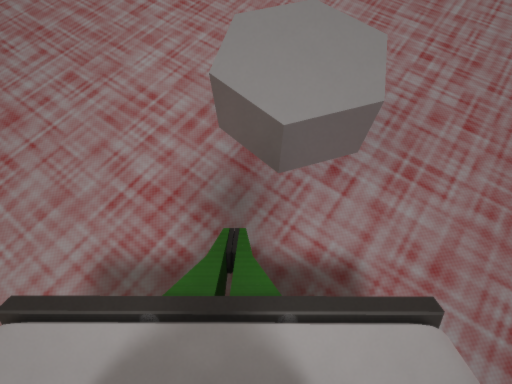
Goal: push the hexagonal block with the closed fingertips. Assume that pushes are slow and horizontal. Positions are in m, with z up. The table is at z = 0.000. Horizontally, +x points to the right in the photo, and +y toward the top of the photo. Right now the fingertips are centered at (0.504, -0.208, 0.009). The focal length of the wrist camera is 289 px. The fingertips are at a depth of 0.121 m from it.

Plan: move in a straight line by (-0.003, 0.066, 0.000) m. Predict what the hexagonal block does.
It slides, and turns clockwise by about 15° (seen from above).
